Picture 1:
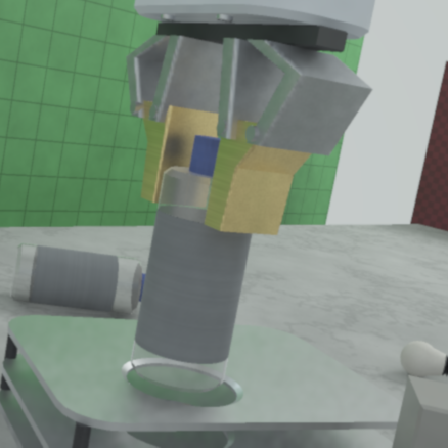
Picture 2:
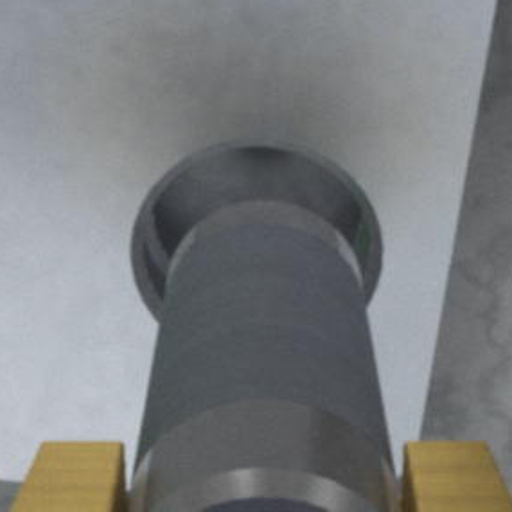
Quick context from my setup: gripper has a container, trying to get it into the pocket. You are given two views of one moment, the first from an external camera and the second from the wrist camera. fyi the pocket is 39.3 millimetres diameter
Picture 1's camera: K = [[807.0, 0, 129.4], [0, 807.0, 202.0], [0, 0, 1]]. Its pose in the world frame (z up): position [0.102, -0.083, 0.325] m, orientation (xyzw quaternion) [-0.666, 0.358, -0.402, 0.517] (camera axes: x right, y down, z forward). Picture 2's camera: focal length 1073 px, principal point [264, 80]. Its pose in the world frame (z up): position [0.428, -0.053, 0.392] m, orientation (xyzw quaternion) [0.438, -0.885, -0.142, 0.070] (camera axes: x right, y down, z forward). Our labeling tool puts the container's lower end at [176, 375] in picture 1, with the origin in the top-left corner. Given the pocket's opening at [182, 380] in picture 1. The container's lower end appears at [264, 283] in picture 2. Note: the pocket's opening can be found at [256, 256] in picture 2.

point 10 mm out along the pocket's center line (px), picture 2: [256, 284]

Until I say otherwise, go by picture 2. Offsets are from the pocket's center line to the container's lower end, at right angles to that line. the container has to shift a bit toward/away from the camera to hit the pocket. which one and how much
toward, 3.8 mm
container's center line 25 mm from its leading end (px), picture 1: [188, 306]
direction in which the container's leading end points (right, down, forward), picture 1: [-0.17, 0.98, 0.14]
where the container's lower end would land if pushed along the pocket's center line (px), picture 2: [264, 275]

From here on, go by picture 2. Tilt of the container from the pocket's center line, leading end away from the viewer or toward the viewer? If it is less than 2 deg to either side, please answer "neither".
neither

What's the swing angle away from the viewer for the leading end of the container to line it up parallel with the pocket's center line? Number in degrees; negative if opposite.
0.0
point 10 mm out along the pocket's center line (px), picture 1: [187, 353]
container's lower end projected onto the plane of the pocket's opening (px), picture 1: [174, 382]
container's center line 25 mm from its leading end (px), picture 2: [264, 366]
